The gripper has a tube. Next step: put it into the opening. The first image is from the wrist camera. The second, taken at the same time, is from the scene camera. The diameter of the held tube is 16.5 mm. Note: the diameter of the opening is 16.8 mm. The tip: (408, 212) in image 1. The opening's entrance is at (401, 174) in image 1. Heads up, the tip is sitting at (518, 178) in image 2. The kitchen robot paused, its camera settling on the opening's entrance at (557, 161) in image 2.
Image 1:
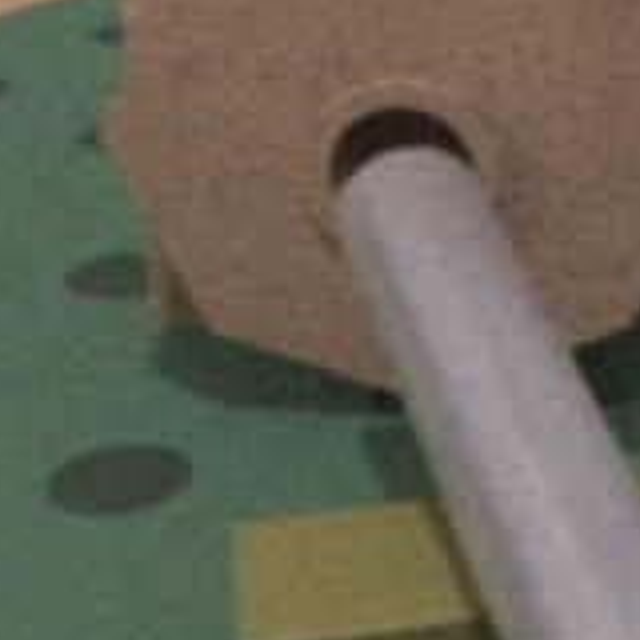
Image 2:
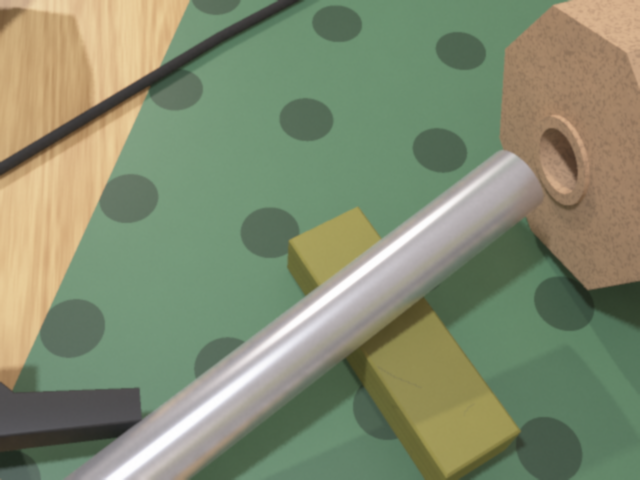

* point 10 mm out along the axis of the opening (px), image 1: (394, 207)
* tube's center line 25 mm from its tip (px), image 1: (468, 339)
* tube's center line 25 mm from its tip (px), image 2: (440, 238)
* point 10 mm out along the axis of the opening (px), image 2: (522, 171)
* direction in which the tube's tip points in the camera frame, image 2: [0.79, -0.58, 0.20]
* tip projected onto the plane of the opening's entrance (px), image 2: (561, 165)
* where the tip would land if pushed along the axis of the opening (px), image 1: (416, 172)
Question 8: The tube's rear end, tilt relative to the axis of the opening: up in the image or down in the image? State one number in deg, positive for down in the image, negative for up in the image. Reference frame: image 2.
20
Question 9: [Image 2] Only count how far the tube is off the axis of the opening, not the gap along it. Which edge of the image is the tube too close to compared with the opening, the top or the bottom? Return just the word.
bottom
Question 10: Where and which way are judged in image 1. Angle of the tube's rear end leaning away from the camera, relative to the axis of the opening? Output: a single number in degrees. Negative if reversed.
6
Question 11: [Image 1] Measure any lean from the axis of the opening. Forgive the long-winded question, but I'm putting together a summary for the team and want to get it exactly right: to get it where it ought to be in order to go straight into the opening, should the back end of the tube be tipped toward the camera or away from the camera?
Toward
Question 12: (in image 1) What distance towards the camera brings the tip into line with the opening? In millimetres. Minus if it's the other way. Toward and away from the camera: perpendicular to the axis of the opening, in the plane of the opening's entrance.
-0.5
